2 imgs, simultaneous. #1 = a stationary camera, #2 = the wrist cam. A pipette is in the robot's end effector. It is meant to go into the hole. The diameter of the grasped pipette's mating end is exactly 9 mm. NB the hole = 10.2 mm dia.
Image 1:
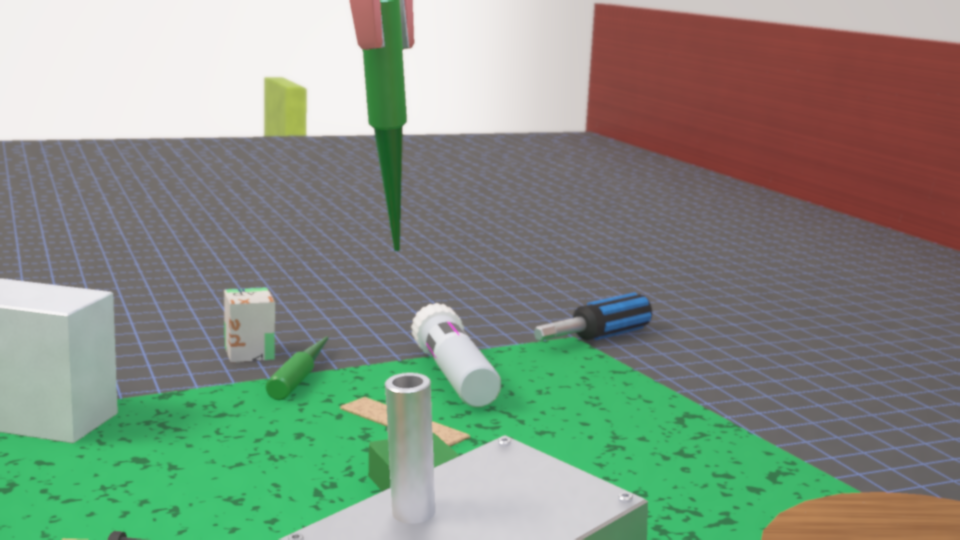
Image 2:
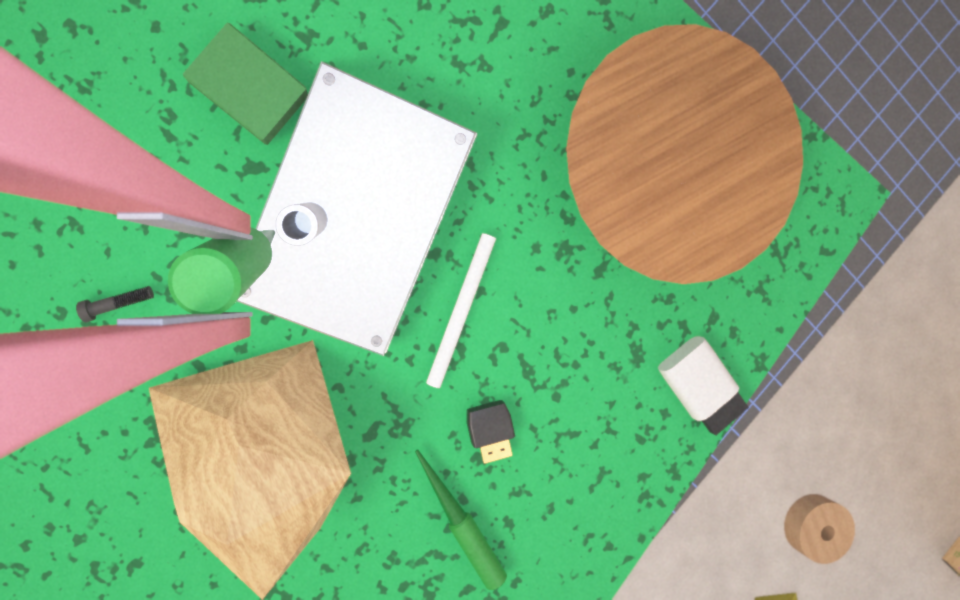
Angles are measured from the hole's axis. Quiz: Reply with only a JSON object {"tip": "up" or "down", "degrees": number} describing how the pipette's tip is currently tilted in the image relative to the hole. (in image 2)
{"tip": "up", "degrees": 3}
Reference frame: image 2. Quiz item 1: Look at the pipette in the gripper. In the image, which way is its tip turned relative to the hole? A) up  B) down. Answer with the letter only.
A
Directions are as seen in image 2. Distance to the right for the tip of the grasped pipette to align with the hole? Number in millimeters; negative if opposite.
+1.7
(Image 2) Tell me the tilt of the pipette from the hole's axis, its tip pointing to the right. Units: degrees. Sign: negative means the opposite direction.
0
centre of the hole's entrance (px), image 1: (407, 381)
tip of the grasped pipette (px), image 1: (397, 250)
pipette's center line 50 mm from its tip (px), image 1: (385, 92)
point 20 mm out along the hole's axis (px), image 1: (405, 324)
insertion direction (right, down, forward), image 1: [0.02, 0.95, 0.32]
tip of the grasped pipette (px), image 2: (272, 232)
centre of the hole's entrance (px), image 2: (296, 225)
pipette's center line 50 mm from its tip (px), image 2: (236, 258)
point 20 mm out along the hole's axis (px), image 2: (289, 228)
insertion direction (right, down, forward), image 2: [-0.16, -0.15, 0.98]
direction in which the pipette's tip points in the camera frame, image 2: [-0.16, -0.20, 0.97]
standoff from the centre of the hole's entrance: 44.5 mm
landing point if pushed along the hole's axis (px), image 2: (291, 224)
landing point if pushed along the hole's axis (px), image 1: (403, 380)
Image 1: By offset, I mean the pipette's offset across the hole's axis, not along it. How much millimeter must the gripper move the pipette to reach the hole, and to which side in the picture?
1.4 mm to the right
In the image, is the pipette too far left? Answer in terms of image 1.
Yes
